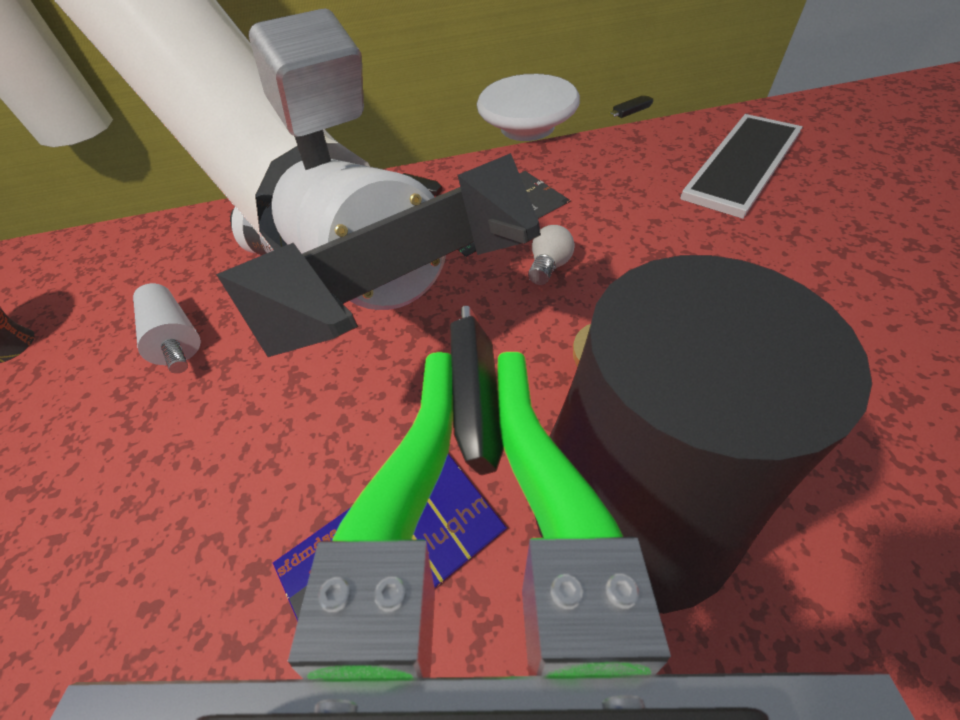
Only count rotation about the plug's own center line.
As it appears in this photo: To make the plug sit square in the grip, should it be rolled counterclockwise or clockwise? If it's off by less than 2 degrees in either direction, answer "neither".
Clockwise
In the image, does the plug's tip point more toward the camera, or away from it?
Away
